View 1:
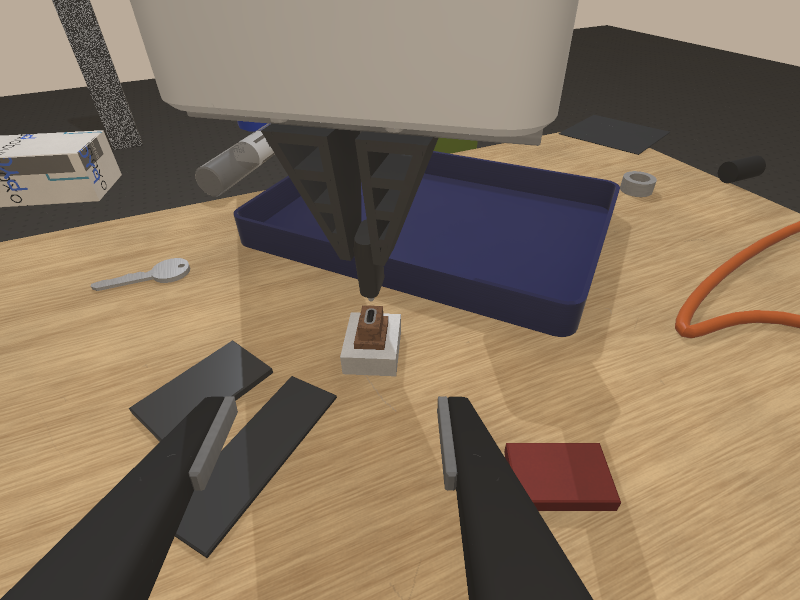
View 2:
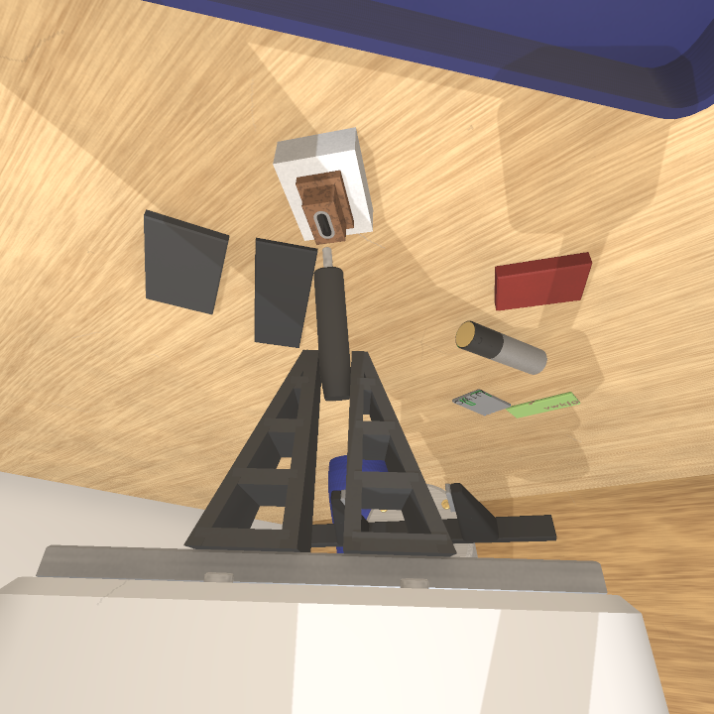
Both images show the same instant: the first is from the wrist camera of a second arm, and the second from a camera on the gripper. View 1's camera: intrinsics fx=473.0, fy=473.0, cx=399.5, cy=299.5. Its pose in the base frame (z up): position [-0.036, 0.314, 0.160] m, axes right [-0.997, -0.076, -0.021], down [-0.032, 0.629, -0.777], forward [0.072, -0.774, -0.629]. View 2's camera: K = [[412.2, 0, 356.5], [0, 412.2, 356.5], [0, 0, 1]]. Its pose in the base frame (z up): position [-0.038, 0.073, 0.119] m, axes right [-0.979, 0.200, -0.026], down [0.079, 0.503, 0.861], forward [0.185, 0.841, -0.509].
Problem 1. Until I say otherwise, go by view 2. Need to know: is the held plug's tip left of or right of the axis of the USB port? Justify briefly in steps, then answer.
Leading end at (327, 253), USB port at (324, 225)
Gap along the axis ≈ 12.4 mm
Pushed straight in, it lands at (330, 223)
Its miss has a component of 5.3 px right
Scale that way ≈ 3.34 px/mm
Offset = 5.3 / 3.34 = 1.6 mm
=> Right
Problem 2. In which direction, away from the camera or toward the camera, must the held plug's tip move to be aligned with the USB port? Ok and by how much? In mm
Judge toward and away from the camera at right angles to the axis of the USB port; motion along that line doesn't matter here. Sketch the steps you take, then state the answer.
View 2: leading end at (327, 253), USB port at (324, 225)
View 1: leading end at (373, 293), USB port at (370, 316)
Let g be the gap along the axis, d the offset away from view 2's camera, and s the offset to the right in view 2
s ≈ 1.6 mm
In view 2 it looks 7.4 mm out along the axis: 0.67 g + 0.74 d - 0.01 s = 7.4
In view 1 it looks 9.5 mm out along the axis: 0.76 g - 0.57 d - 0.32 s = 9.5
Solving: g = 12.3 mm, d = -1.1 mm
=> Away, 1.1 mm
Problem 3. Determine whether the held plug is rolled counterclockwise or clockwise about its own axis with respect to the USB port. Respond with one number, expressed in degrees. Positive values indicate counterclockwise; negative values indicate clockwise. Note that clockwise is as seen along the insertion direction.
-12
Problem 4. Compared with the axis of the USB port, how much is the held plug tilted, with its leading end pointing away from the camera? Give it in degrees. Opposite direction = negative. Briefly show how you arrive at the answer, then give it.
If it were straight, the held plug would be seen about 46° from end-on
It's seen about 64° from end-on
Its rear end leans 64 - 46 = 18° away from the camera, so its leading end points toward the camera
=> -18
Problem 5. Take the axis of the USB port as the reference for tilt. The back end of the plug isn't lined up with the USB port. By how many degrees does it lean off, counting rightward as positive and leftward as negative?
+8°
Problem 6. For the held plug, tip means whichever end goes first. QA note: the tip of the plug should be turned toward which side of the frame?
Right
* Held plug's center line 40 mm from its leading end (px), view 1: (366, 234)
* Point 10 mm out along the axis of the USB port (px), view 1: (369, 298)
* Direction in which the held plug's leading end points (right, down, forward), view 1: [0.01, 0.51, 0.86]
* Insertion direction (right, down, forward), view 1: [0.02, 0.78, 0.63]
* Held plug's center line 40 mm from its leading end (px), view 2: (337, 392)
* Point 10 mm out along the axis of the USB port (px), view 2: (322, 249)
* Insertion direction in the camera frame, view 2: [0.03, -0.86, 0.51]
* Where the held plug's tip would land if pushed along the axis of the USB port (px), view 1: (374, 315)
